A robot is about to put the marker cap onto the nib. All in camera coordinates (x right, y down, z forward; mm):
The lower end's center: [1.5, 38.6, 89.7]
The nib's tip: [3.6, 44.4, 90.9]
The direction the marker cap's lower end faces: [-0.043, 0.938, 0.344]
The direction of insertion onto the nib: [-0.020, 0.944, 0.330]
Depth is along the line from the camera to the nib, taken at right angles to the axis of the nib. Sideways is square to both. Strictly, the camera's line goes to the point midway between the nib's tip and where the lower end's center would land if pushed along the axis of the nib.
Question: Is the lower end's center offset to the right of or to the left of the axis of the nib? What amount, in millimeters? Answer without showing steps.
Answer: 2.3 mm left

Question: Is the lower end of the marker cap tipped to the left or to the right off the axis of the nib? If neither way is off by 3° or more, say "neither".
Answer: neither

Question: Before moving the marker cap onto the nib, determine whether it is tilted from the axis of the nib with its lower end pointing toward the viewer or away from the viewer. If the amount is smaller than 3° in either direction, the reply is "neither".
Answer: neither

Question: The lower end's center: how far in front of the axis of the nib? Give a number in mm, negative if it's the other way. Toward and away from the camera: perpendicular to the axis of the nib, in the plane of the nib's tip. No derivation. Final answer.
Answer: -0.6
